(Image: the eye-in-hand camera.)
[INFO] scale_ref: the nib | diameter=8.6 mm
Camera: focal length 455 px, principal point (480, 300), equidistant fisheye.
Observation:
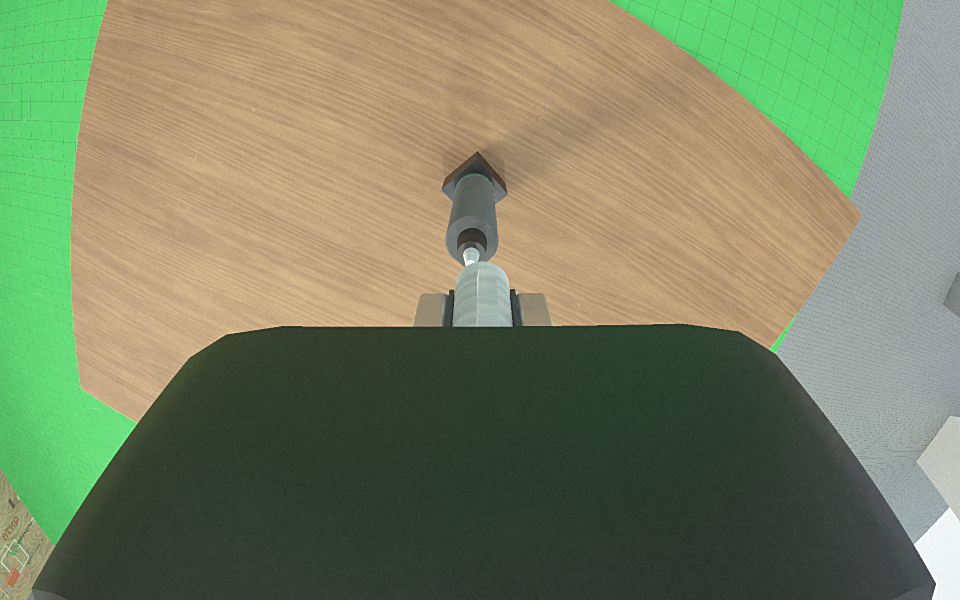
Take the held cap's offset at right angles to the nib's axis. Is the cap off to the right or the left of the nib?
It's off to the right.
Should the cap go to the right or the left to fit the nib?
It should go to the left.
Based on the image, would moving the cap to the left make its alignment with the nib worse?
No
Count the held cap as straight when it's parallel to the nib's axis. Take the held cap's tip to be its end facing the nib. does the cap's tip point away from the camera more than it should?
no
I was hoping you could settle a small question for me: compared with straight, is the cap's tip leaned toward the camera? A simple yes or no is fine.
Yes
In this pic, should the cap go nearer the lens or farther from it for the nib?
Farther
